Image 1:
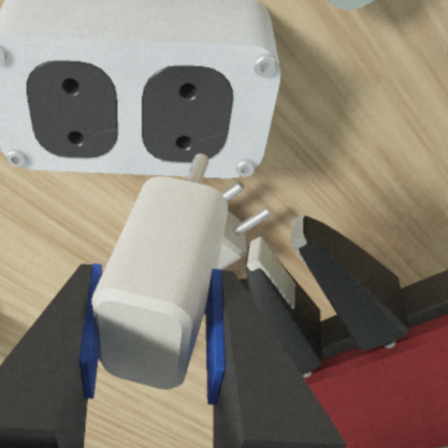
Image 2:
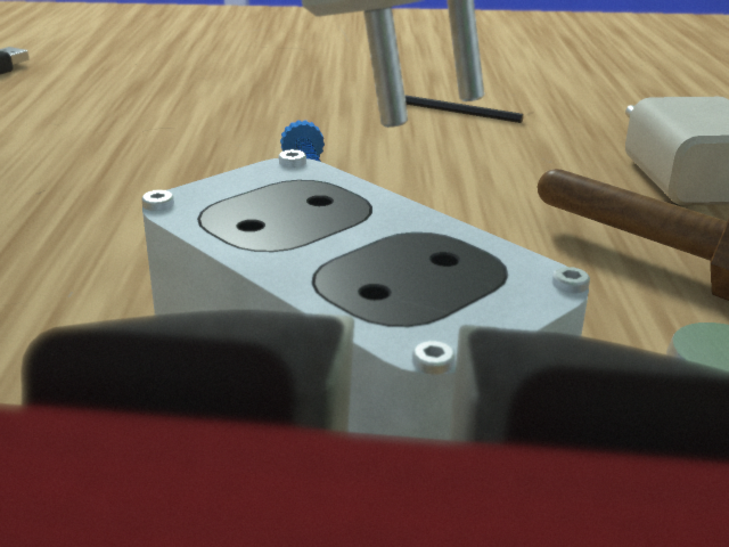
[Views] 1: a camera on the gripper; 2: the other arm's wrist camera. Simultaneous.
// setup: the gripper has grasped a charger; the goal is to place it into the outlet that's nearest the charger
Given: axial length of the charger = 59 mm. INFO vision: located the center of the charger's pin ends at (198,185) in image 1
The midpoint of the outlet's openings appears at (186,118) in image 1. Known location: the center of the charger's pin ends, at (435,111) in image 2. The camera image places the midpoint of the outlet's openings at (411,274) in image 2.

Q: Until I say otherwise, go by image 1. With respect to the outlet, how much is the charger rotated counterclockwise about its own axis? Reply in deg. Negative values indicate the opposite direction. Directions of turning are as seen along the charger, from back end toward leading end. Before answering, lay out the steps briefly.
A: Across its leading end, its midline runs from (191,184) to (205,187)
Matched to the outlet, that would run from (191,184) to (205,187)
So it's rolled about 0°
Answer: 0
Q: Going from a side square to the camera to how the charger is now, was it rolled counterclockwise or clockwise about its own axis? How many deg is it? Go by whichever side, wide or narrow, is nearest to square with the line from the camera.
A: 11 degrees counterclockwise
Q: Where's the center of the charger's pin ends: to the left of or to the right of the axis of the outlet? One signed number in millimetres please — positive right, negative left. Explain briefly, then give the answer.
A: Leading end at (198,185), outlet at (186,118)
Gap along the axis ≈ 32.7 mm
Pushed straight in, it lands at (197,119)
Its miss has a component of 11.8 px right
Scale that way ≈ 3.07 px/mm
Offset = 11.8 / 3.07 = 3.8 mm
Answer: 3.8
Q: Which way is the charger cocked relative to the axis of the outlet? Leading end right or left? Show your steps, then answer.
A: Leading end at (198,185)
50 mm back along its center line: (150,318)
If it were straight, that would be at (201,324)
The difference has a component of 51.1 px left
At about 4.17 px/mm, that's 51.1 / 4.17 = 12.3 mm
Its back end leans asin(12.3 / 50) = 14° that way, so its leading end points right
Answer: right
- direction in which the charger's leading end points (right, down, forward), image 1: [0.29, -0.77, 0.57]
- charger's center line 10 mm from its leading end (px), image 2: (426,50)
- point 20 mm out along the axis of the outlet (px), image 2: (415,175)
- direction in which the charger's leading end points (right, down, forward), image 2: [0.16, 0.93, 0.33]
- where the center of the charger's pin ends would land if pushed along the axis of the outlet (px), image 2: (425,283)
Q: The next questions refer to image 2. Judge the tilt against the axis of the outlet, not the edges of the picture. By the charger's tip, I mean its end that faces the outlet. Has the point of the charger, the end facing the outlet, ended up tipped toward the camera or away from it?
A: Toward the camera
